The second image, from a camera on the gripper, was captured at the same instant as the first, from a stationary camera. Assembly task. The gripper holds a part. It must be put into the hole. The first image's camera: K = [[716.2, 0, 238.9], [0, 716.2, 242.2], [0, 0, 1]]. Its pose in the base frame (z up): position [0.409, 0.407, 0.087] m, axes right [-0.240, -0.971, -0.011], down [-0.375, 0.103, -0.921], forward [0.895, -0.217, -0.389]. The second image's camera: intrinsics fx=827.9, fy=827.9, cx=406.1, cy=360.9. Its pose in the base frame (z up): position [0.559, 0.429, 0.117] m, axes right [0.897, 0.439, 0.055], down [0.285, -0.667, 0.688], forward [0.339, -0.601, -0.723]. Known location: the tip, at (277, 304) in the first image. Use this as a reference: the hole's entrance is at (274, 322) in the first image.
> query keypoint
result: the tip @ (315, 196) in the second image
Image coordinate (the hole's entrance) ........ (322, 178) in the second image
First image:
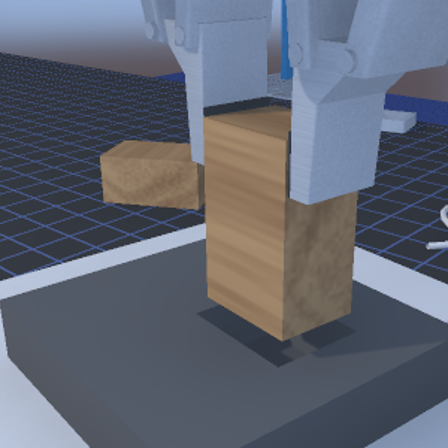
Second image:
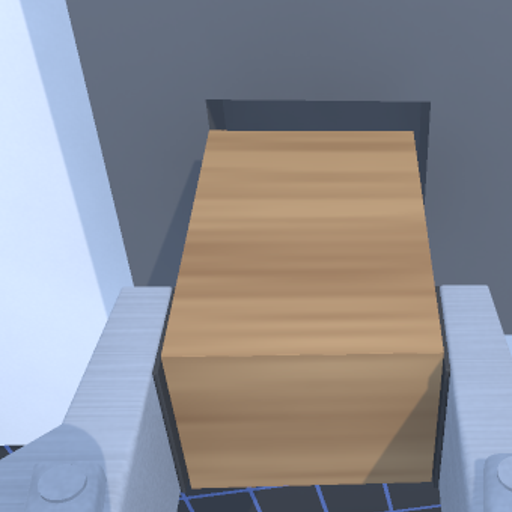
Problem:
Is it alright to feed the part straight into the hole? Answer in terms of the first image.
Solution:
Yes. It's lined up and straight, so slide it straight in.
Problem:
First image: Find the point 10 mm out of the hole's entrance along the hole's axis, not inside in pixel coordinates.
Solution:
(274, 292)
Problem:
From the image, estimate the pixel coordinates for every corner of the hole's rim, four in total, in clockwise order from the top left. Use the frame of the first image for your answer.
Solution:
(195, 313), (271, 285), (357, 331), (278, 367)
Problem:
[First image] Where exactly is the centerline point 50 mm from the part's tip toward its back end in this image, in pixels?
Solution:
(279, 136)
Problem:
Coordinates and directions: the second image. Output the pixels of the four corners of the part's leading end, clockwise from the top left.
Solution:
(209, 130), (413, 131), (407, 254), (226, 255)
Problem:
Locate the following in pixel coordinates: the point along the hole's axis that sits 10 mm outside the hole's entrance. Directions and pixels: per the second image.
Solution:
(320, 208)
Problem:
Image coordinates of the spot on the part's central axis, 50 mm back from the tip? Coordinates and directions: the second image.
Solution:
(309, 402)
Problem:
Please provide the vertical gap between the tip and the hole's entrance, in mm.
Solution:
6.3 mm
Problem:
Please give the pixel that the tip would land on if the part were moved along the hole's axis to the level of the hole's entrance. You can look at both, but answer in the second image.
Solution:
(315, 178)
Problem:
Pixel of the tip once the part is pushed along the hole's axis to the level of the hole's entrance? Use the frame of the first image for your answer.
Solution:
(277, 323)
